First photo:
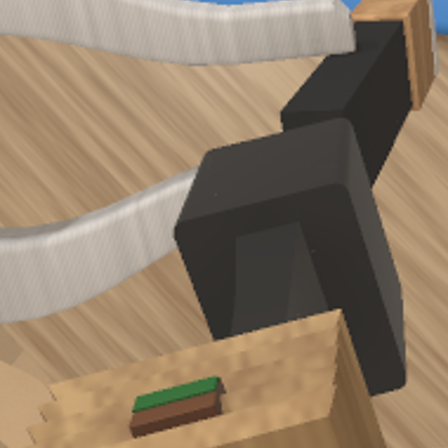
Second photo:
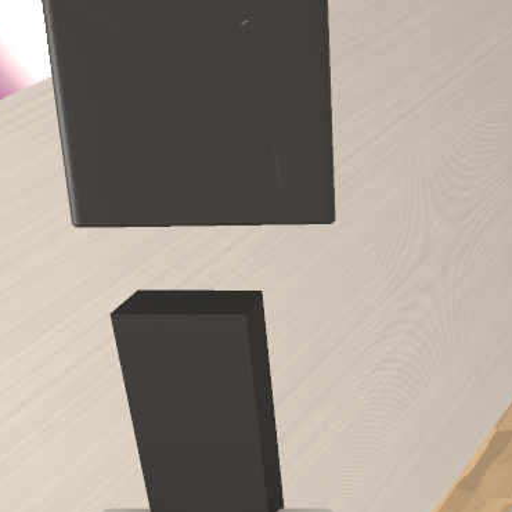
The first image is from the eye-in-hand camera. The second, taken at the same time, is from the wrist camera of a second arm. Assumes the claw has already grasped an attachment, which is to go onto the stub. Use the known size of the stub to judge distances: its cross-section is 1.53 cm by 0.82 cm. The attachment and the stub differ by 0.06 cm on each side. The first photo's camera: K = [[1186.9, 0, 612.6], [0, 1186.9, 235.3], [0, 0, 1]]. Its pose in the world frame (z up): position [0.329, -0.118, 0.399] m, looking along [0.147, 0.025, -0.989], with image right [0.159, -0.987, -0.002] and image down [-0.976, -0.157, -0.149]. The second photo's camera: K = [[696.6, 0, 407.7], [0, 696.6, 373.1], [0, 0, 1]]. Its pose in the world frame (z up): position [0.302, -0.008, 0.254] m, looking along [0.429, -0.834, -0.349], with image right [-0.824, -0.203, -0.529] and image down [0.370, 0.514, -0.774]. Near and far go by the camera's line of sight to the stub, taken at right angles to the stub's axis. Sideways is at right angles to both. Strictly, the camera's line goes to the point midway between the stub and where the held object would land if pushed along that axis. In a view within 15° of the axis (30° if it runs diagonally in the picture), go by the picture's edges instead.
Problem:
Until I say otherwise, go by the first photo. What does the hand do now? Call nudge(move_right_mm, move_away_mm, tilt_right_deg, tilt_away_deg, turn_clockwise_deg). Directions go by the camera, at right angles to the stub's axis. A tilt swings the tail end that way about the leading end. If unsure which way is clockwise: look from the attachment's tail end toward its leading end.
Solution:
nudge(-2.6, -3.8, -8, 6, 9)
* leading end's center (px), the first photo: (306, 226)
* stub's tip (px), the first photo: (319, 166)
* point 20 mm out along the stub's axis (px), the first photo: (281, 224)
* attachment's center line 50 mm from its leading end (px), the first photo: (278, 434)
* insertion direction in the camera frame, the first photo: [-0.01, -0.39, 0.92]
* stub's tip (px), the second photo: (189, 301)
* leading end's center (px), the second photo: (217, 220)
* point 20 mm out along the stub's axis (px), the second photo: (161, 119)
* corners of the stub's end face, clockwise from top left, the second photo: (109, 313), (138, 289), (262, 290), (245, 314)
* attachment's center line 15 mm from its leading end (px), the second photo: (206, 73)
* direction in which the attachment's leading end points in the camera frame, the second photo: [0.01, 0.96, 0.27]
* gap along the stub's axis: 9.6 mm
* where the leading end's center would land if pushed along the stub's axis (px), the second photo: (228, 302)
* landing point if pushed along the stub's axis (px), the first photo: (322, 199)
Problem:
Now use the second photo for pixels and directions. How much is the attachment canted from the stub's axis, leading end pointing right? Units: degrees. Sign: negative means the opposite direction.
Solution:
-2.8
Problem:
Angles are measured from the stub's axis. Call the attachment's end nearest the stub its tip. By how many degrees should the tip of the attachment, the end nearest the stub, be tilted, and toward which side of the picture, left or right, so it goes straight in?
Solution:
2.8° to the right
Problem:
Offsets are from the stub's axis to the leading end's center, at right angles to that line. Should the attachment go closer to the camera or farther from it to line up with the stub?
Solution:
Farther
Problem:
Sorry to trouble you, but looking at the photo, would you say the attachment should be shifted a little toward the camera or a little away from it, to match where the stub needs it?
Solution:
away
